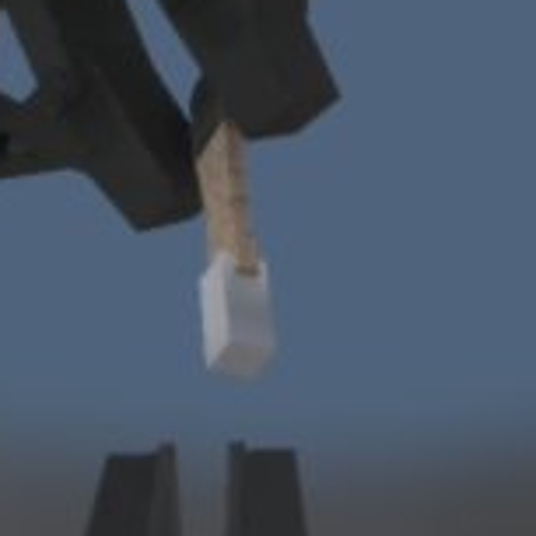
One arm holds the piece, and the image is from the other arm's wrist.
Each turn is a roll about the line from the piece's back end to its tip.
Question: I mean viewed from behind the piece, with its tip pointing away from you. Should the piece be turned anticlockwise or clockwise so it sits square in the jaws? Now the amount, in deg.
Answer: 17° anticlockwise
